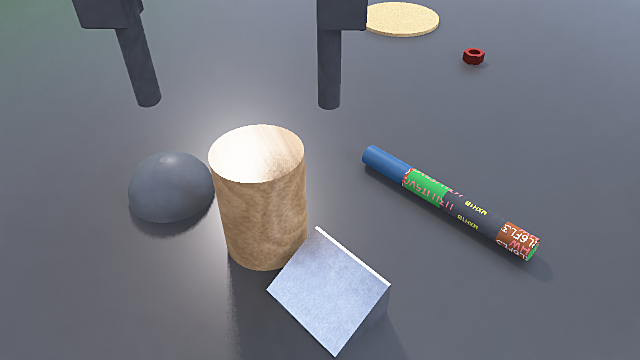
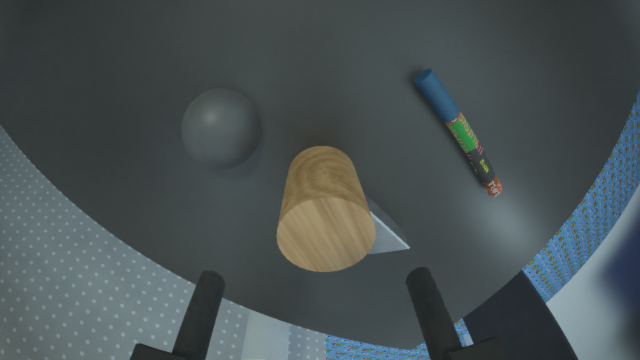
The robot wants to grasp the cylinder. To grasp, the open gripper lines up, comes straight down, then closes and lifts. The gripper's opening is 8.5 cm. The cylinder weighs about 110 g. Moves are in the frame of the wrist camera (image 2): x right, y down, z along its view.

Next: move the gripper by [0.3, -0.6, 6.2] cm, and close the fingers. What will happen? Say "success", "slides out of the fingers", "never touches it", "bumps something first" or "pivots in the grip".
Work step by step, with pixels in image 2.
Open fingertips: [261, 239] and [381, 236]
Their height above the table: 4.9 cm
Way in: clear.
The fingers overlap it by 2.6 cm from their tips.
They meet a corner or a slope.
That's too steep for friction to hold.
Answer: slides out of the fingers

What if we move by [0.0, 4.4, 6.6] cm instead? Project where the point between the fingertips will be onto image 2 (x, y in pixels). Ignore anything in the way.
[317, 300]

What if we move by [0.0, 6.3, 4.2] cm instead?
[317, 338]

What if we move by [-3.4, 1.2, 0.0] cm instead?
[244, 303]

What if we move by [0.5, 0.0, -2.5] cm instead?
[327, 311]

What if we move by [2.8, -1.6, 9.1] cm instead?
[352, 218]

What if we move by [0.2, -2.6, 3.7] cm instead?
[320, 215]

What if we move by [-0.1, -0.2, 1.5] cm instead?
[314, 268]

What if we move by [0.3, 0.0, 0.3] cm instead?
[322, 281]
